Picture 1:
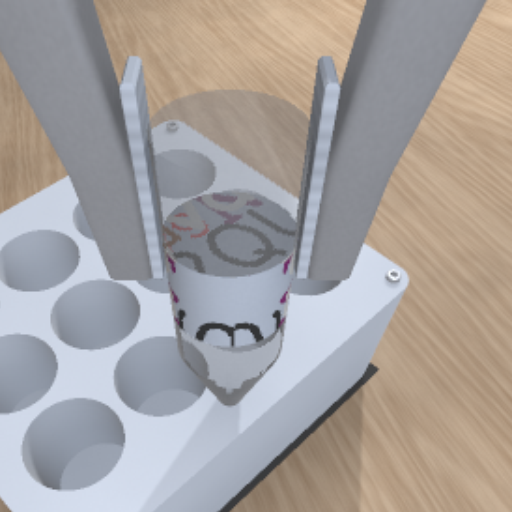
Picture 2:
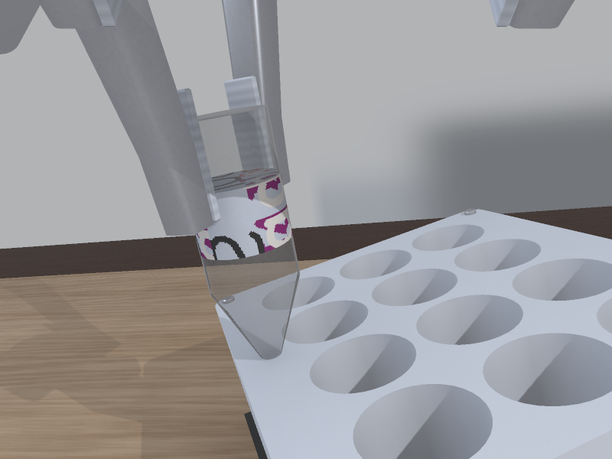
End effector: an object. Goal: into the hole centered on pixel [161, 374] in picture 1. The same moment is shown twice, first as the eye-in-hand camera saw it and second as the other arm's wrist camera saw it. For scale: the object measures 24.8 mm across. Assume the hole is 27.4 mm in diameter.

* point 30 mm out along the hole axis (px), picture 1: (143, 300)
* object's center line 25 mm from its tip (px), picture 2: (252, 272)
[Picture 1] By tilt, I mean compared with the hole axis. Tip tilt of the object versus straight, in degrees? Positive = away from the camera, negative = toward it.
-6°
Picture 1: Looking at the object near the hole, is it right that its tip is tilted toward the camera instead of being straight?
Yes
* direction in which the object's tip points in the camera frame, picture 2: [0.17, 0.94, 0.29]
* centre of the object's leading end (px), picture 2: (270, 353)
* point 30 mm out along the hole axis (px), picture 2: (298, 229)
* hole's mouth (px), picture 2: (324, 320)
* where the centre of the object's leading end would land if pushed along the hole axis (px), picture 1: (229, 398)
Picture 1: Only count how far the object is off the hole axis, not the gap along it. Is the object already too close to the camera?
Yes
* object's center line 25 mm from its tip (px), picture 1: (229, 332)
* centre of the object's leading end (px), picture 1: (229, 397)
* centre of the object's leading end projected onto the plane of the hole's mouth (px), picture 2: (271, 354)
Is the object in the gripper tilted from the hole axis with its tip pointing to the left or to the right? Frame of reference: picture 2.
left
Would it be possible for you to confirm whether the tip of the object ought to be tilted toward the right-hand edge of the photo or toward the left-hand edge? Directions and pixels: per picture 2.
It ought to be tilted toward the right-hand edge.
